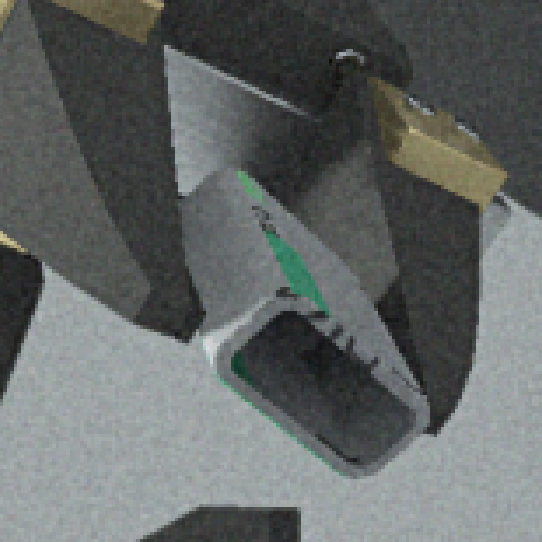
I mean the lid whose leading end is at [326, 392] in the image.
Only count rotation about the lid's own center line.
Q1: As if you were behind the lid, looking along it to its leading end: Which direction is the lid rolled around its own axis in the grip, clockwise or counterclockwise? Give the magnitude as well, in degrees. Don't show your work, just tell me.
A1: 17° counterclockwise
